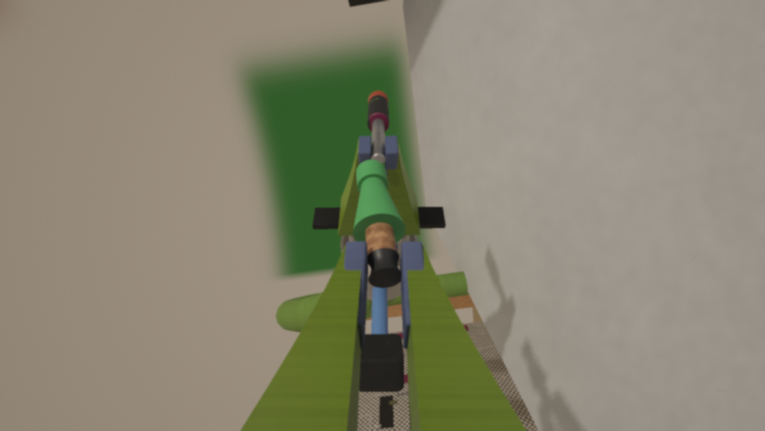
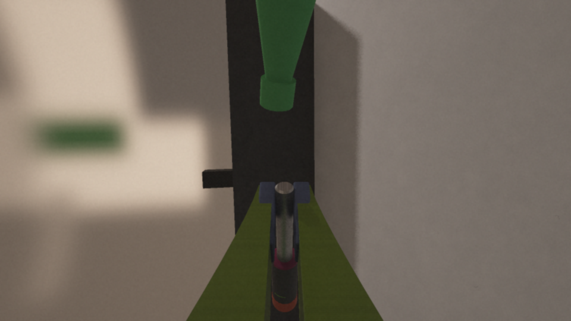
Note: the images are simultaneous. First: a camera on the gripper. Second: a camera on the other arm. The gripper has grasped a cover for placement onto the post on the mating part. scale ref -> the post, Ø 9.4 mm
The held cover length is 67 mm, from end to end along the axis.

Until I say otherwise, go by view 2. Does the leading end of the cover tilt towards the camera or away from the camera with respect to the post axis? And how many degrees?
5 degrees away

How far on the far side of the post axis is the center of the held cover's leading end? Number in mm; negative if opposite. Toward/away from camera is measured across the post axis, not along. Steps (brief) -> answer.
View 2: leading end at (276, 104), post at (284, 186)
View 1: leading end at (370, 171), post at (378, 160)
Let g be the gap along the axis, d the offset away from view 2's camera, and s the offset to the right in view 2
s ≈ -3.5 mm
In view 2 it looks 38.3 mm out along the axis: 0.79 g + 0.61 d + 0.01 s = 38.3
In view 1 it looks 5.8 mm out along the axis: 0.51 g - 0.86 d - 0.03 s = 5.8
Solving: g = 36.8 mm, d = 15.2 mm
Answer: 15.2

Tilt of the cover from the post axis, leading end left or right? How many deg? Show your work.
Leading end at (276, 104)
30 mm back along its center line: (282, 33)
If it were straight, that would be at (274, 32)
The difference has a component of 7.5 px right
At about 2.49 px/mm, that's 7.5 / 2.49 = 3.0 mm
Its rear end leans asin(3.0 / 30) = 6° that way, so its leading end points left
Answer: 6 degrees left
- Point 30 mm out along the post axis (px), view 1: (378, 187)
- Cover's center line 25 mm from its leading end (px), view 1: (375, 203)
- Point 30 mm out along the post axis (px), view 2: (284, 131)
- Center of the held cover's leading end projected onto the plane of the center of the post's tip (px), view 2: (277, 169)
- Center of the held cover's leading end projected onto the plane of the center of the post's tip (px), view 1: (371, 139)

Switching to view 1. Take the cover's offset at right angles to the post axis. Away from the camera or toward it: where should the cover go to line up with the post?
Away from it

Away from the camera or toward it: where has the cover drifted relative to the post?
Toward it
